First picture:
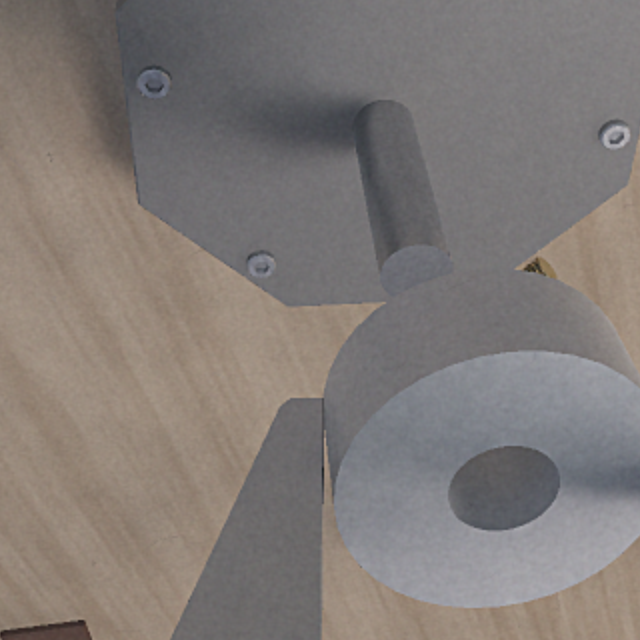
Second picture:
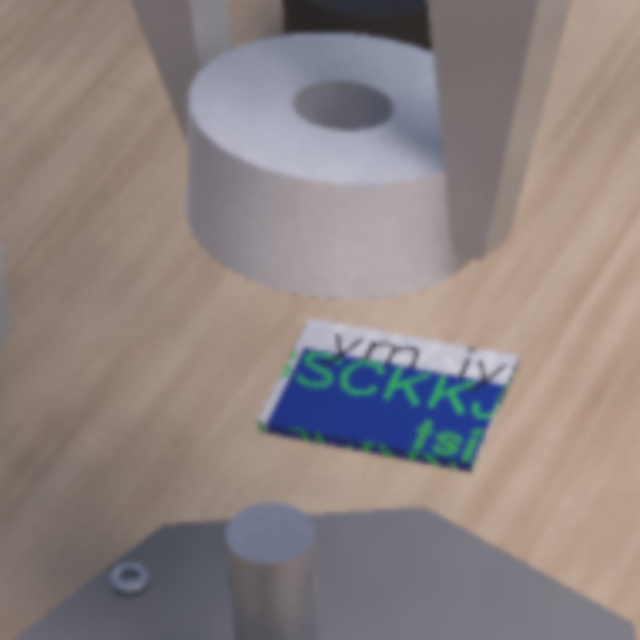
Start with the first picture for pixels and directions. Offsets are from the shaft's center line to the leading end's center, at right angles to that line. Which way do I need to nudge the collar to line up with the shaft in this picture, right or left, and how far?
Left, 3.2 mm
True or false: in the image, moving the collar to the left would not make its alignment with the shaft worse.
True
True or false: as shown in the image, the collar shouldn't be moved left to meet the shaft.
False
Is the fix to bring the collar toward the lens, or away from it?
Away from the lens, 12.5 mm.
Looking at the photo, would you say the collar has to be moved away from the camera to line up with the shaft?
Yes
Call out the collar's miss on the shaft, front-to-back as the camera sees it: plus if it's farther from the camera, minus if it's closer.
-12.5 mm
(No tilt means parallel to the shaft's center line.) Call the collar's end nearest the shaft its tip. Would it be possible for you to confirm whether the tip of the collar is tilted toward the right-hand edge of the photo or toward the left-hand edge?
It is tilted toward the left-hand edge.
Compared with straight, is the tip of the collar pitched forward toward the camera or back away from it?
The tip is pitched back away from the camera.
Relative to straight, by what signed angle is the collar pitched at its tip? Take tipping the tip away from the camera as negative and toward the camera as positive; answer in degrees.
-8°
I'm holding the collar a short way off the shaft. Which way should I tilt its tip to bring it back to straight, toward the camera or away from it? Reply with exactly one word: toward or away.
toward
